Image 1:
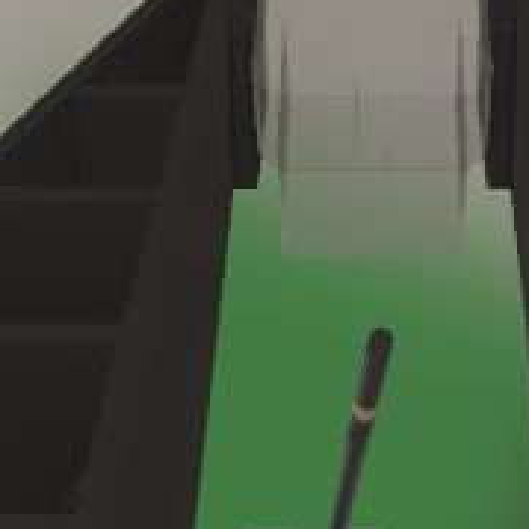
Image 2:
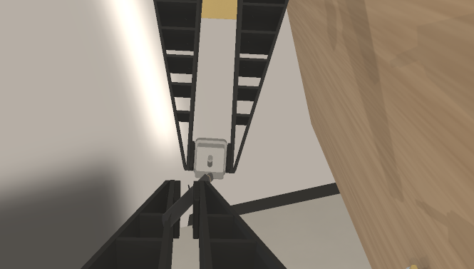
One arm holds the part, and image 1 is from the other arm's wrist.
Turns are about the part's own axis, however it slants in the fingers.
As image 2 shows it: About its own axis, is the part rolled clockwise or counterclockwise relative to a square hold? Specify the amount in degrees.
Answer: Counterclockwise, 13 degrees

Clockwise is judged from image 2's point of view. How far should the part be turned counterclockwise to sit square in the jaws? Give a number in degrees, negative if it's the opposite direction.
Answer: -13

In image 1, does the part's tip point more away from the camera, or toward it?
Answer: Toward

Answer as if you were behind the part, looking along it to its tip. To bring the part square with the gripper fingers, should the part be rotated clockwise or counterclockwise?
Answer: Clockwise
